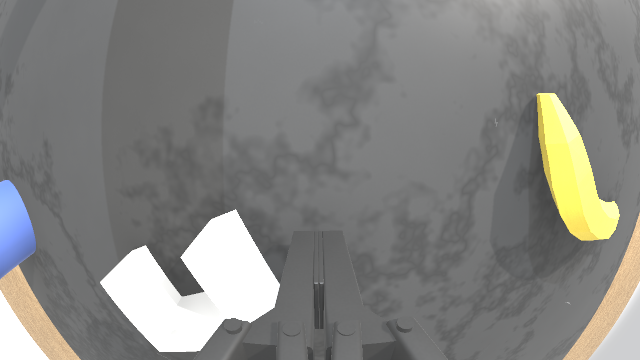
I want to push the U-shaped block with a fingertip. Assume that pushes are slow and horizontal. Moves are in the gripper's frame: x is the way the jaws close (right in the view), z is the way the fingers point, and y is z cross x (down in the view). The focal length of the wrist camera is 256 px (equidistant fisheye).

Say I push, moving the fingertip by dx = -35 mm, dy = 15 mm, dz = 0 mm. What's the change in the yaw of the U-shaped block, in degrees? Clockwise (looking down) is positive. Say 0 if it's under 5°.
0

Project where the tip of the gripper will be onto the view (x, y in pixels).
[247, 276]

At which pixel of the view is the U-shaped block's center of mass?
[196, 301]
